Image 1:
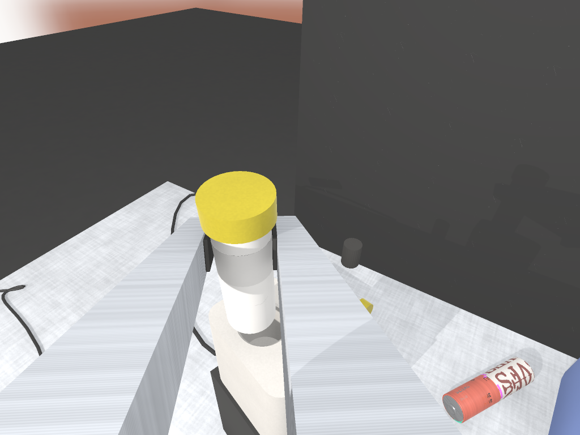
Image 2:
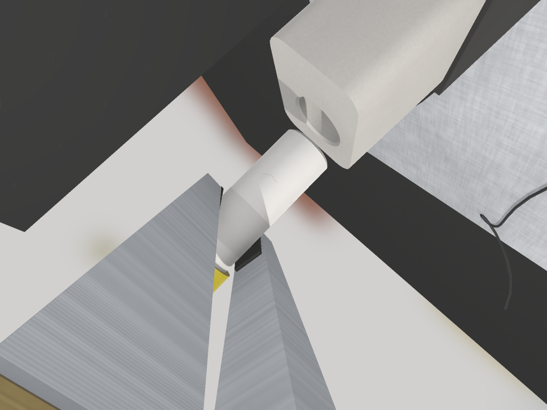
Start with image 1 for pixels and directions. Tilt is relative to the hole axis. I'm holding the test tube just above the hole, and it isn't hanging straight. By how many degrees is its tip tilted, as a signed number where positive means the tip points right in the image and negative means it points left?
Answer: 1.9°
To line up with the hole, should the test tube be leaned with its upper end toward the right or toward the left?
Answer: Its upper end should be leaned toward the right.
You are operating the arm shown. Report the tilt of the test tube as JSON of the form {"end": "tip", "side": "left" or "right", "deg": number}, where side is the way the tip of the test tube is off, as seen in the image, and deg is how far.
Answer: {"end": "tip", "side": "right", "deg": 1.9}
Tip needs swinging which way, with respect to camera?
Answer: Toward the camera.
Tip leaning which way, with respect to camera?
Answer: Away from the camera.
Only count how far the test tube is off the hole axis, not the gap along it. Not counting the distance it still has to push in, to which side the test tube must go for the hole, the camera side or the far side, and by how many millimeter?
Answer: To the far side, 1 mm.
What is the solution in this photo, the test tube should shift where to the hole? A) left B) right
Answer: B
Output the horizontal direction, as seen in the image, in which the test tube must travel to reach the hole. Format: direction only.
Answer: right
